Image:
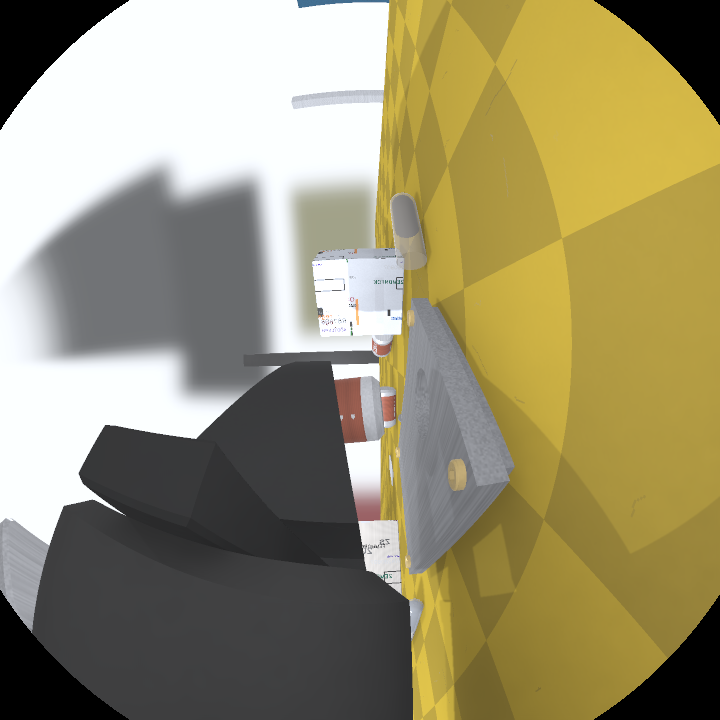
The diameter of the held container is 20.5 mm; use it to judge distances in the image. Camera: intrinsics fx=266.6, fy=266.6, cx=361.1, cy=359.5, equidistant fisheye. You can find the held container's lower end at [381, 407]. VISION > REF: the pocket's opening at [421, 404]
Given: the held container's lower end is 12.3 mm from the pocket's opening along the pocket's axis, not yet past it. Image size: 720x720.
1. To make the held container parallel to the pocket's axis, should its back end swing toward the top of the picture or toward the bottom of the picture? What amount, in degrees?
up, 4.6°
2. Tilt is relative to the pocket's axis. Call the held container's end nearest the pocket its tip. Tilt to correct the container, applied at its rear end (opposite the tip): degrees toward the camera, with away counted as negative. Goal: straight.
4.2°
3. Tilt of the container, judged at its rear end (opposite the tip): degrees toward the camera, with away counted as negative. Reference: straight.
-4.2°
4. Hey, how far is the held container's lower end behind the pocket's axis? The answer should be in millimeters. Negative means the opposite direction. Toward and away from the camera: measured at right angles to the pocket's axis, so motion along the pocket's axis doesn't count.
1.5
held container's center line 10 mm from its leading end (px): [350, 410]
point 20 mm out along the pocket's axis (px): [357, 406]
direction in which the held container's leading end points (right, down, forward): [0.99, -0.12, -0.08]
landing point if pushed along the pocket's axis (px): [420, 405]
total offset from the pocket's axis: 1.6 mm
